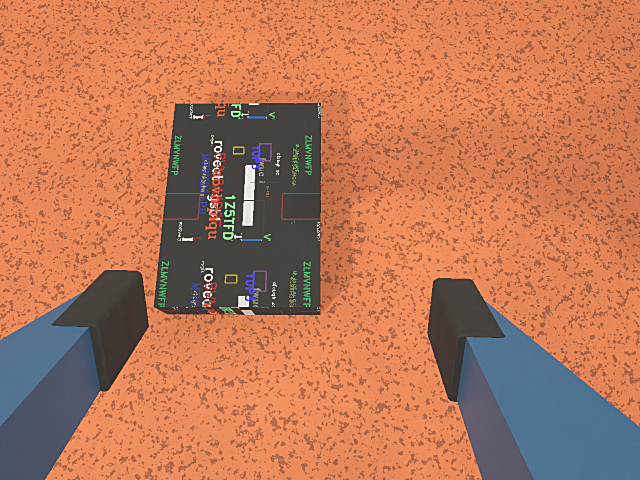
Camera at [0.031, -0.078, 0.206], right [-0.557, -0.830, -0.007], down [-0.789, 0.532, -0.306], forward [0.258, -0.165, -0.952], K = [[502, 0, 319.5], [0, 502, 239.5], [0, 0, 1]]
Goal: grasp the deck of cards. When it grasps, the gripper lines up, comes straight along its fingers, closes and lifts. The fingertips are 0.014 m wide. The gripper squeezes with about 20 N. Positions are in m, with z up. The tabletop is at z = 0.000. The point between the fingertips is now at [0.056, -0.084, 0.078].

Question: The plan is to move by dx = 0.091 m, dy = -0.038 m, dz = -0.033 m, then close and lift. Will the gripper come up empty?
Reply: Yes

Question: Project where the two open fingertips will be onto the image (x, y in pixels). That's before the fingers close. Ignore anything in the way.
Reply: [152, 66] and [343, 69]
